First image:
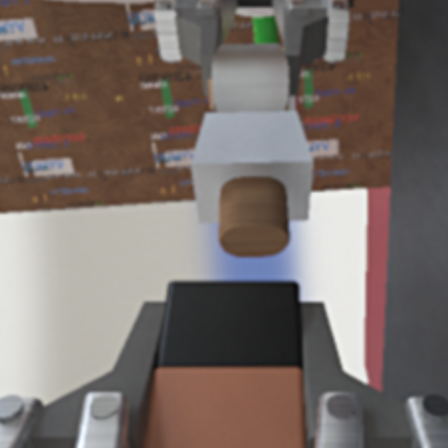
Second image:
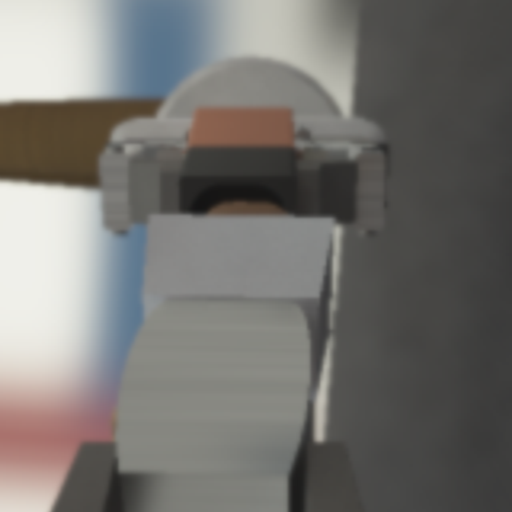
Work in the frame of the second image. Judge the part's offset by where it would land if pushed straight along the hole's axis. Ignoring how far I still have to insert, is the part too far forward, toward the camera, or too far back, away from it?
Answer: It's too far forward.
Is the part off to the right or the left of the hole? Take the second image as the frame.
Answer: It's off to the right.
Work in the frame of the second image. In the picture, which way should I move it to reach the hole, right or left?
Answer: left
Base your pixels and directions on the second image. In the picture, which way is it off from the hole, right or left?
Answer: right
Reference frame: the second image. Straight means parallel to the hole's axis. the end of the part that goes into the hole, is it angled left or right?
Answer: right
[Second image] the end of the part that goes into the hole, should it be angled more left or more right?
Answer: left
